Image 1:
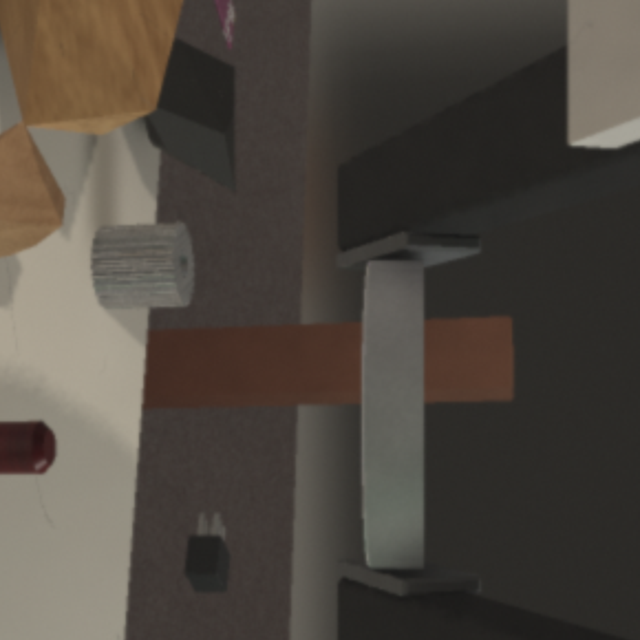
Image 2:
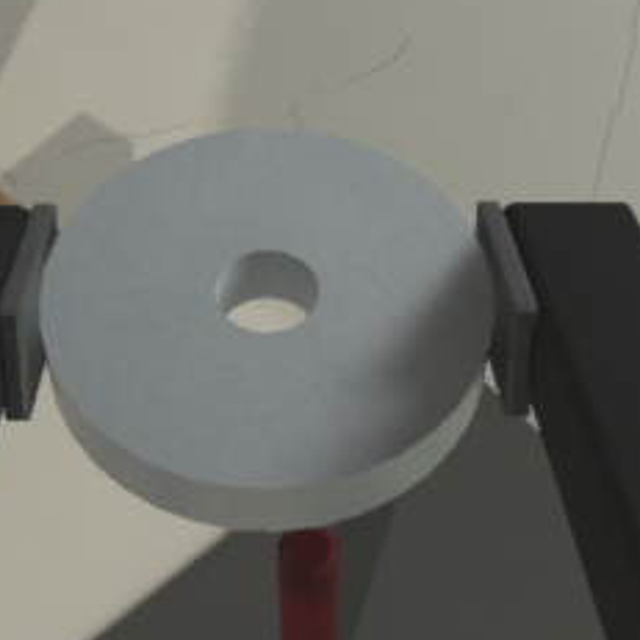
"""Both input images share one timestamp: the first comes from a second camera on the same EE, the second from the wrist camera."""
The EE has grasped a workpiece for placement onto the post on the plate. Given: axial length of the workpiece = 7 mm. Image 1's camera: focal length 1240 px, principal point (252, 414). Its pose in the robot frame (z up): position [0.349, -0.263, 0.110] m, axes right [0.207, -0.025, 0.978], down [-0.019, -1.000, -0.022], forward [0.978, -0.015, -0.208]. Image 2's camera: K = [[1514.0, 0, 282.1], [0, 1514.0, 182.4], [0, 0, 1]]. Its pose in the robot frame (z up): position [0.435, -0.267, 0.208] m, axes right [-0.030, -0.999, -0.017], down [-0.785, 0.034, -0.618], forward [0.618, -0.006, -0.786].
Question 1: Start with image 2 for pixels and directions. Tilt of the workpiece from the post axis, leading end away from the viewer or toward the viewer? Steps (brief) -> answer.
Leading end at (267, 337)
10 mm back along its center line: (267, 268)
If it were straight, that would be at (264, 274)
The difference has a component of 6.7 px away from the viewer
At about 9.63 px/mm, that's 6.7 / 9.63 = 0.7 mm
Its rear end leans asin(0.7 / 10) = 4° that way, so its leading end points toward the viewer
Answer: toward

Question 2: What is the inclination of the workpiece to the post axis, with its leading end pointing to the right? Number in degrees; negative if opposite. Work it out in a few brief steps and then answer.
Leading end at (267, 337)
10 mm back along its center line: (267, 268)
If it were straight, that would be at (264, 274)
The difference has a component of 2.6 px to the right
At about 11.72 px/mm, that's 2.6 / 11.72 = 0.2 mm
Its rear end leans asin(0.2 / 10) = 1° that way, so its leading end points to the left
Answer: -1

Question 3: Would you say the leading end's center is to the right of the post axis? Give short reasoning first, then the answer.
Leading end at (267, 337), post at (308, 547)
Gap along the axis ≈ 43.6 mm
Pushed straight on, it lands at (276, 545)
Its miss has a component of 31.4 px to the left
Scale that way ≈ 8.85 px/mm
Offset = 31.4 / 8.85 = 3.5 mm
Answer: no

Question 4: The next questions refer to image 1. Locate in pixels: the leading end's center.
(369, 414)

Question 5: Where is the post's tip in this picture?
(50, 447)

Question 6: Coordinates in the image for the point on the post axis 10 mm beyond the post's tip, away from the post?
(120, 446)

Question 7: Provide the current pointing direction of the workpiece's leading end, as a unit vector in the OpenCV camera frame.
[-0.99, 0.00, 0.14]

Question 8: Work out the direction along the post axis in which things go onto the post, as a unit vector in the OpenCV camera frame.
[-0.98, 0.02, 0.21]

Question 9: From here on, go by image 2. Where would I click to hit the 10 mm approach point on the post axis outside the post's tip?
(308, 507)

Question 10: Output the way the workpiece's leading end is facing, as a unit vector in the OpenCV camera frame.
[0.00, 0.67, 0.74]

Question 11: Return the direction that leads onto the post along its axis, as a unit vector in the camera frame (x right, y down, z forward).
[0.02, 0.62, 0.79]

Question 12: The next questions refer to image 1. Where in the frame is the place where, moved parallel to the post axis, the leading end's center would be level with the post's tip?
(50, 421)
